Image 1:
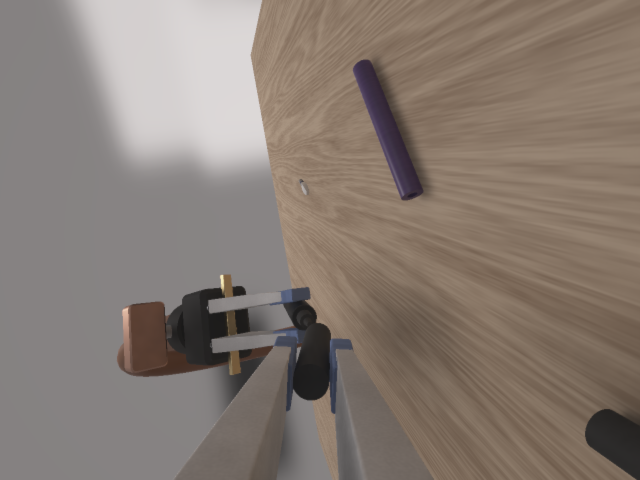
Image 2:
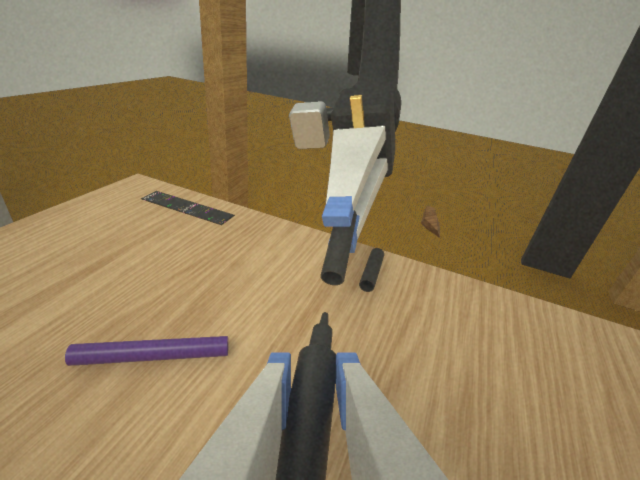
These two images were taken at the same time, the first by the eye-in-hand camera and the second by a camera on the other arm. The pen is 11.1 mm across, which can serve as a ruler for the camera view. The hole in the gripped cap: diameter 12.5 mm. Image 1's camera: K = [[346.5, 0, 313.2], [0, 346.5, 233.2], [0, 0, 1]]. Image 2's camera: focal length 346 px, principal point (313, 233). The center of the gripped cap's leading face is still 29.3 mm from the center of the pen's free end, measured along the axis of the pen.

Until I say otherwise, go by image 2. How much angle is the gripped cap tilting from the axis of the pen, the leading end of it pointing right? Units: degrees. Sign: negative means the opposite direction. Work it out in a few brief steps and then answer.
Leading end at (332, 278)
30 mm back along its center line: (340, 241)
If it were straight, that would be at (336, 249)
The difference has a component of 2.4 px right
At about 1.52 px/mm, that's 2.4 / 1.52 = 1.6 mm
Its tail end leans asin(1.6 / 30) = 3° that way, so its leading end points left
So: -3

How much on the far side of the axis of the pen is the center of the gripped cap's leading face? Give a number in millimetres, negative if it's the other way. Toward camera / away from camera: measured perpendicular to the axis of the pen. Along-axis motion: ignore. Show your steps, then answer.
Image 2: leading end at (332, 278), pen at (325, 314)
Image 1: leading end at (318, 335), pen at (309, 324)
Let g be the gap along the axis, d the offset away from image 2's camera, and s the offset to the right in image 2
s ≈ 0.7 mm
In image 2 it looks 21.2 mm out along the axis: 0.73 g - 0.69 d = 21.2
In image 1 it looks -0.1 mm across the axis (right is positive): 0.9 d - 0.43 s = -0.1
Solving: g = 29.3 mm, d = 0.2 mm
So: 0.2

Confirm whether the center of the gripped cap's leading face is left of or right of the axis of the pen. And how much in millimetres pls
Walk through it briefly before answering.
Leading end at (332, 278), pen at (325, 314)
Gap along the axis ≈ 29.3 mm
Pushed straight on, it lands at (326, 314)
Its miss has a component of 1.3 px right
Scale that way ≈ 1.91 px/mm
Offset = 1.3 / 1.91 = 0.7 mm
So: right, 0.7 mm

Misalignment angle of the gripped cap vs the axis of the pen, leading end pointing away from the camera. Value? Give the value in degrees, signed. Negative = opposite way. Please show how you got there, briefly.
Leading end at (332, 278)
30 mm back along its center line: (340, 241)
If it were straight, that would be at (336, 249)
The difference has a component of 8.8 px toward the camera
At about 1.24 px/mm, that's 8.8 / 1.24 = 7.1 mm
Its tail end leans asin(7.1 / 30) = 14° that way, so its leading end points away from the camera
So: 14

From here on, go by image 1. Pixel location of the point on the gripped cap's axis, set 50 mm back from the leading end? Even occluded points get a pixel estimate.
(311, 375)

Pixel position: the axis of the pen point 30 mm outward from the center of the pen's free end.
(317, 334)

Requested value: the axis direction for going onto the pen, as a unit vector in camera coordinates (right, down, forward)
[-0.16, 0.07, 0.99]

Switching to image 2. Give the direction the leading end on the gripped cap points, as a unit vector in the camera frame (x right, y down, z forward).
[-0.21, 0.71, -0.67]

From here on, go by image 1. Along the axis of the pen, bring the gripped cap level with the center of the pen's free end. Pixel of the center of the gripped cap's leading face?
(310, 325)
